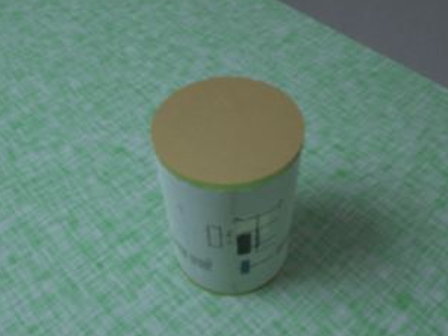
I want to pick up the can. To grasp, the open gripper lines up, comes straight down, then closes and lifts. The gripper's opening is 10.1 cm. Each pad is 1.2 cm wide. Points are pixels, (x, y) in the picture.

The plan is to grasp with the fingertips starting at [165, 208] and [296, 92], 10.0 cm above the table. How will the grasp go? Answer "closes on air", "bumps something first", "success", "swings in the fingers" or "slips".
success
